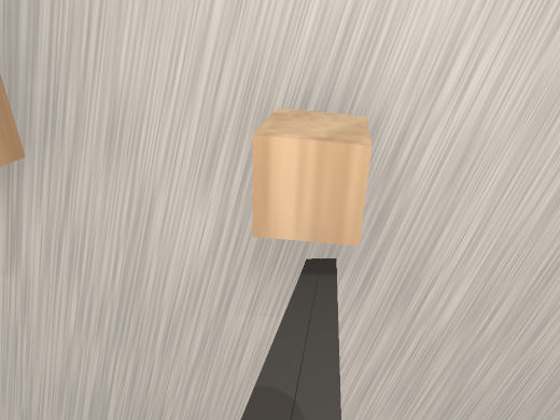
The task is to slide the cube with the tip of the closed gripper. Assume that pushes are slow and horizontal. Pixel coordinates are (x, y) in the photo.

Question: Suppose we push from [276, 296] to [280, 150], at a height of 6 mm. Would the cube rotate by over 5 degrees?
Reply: Yes

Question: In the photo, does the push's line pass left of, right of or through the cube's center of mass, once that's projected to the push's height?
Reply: Left of it

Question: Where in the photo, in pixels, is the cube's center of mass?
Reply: [315, 171]

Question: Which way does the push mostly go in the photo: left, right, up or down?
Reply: up
